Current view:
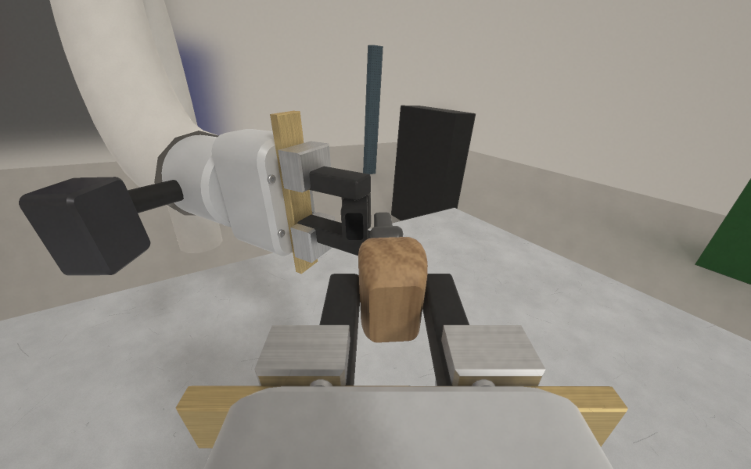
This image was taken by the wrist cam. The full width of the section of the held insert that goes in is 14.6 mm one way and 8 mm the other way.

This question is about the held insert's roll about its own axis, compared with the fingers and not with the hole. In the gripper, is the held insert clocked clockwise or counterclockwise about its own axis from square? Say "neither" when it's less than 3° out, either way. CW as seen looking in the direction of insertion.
neither

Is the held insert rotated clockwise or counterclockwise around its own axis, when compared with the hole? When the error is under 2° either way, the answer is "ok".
ok

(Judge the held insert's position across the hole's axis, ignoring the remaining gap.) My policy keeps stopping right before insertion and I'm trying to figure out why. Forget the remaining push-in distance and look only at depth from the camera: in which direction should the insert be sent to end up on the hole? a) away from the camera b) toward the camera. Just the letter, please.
a

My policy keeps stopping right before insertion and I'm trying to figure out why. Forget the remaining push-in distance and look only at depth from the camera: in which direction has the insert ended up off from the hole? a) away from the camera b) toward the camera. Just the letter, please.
b

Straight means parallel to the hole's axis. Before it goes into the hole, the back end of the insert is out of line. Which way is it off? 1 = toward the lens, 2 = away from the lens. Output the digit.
2

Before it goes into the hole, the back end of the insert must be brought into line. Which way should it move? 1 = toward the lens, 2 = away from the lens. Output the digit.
1
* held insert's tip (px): [381, 222]
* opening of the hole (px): [354, 226]
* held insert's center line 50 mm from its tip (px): [392, 299]
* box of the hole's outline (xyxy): [345, 212, 363, 240]
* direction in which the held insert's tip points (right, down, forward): [-0.06, -0.59, 0.81]
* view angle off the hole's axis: 27.9°
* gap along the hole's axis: 1 mm
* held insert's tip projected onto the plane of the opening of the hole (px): [381, 221]
